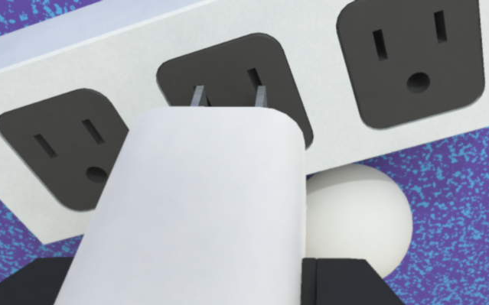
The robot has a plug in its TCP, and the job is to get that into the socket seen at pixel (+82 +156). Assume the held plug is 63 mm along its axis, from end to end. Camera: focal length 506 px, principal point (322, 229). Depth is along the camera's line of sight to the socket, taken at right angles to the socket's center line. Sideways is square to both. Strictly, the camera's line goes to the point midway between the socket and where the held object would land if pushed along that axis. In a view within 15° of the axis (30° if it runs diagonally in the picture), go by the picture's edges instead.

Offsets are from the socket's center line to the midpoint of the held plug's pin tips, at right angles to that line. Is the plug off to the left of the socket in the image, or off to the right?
It's off to the right.
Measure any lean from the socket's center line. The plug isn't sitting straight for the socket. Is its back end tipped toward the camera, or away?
Away
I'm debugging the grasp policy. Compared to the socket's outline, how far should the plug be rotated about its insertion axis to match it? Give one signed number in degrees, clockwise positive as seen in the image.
-17°
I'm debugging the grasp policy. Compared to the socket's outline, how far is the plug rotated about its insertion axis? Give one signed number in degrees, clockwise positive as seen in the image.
17°
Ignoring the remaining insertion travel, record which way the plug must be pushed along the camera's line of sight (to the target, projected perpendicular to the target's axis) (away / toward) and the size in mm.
Away, 29.0 mm
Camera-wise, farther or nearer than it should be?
Nearer
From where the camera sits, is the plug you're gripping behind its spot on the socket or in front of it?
In front
